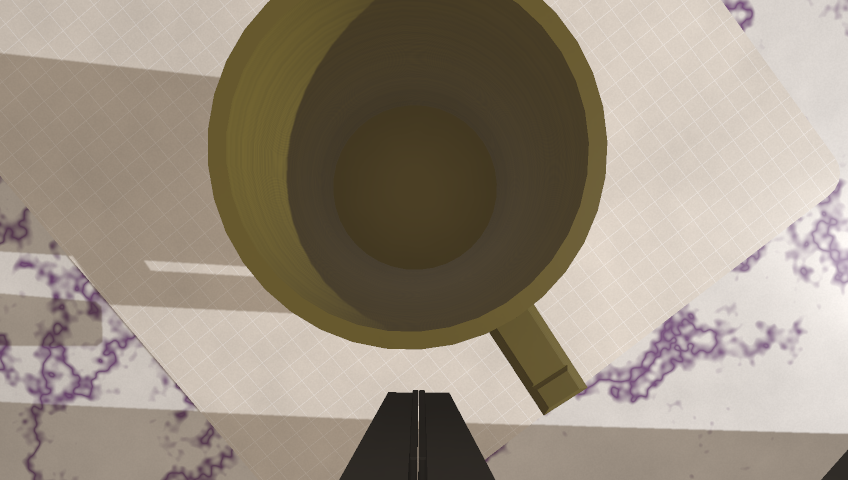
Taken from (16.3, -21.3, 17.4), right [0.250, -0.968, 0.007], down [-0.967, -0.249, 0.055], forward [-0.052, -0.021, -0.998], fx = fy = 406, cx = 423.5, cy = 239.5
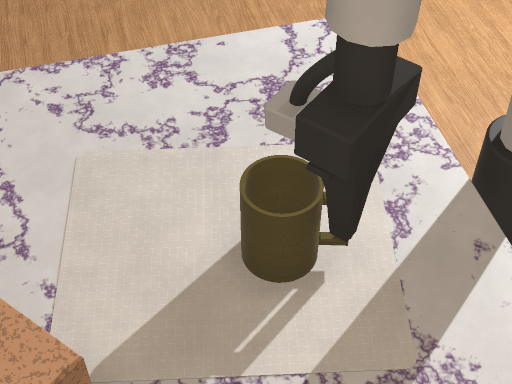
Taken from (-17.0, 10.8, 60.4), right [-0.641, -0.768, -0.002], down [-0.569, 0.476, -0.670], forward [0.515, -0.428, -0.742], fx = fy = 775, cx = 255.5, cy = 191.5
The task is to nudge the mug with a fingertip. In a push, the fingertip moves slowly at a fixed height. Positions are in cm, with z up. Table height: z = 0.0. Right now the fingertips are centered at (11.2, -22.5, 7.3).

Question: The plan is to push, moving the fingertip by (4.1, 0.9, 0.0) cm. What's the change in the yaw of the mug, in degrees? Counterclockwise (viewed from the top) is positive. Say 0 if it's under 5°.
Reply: 0
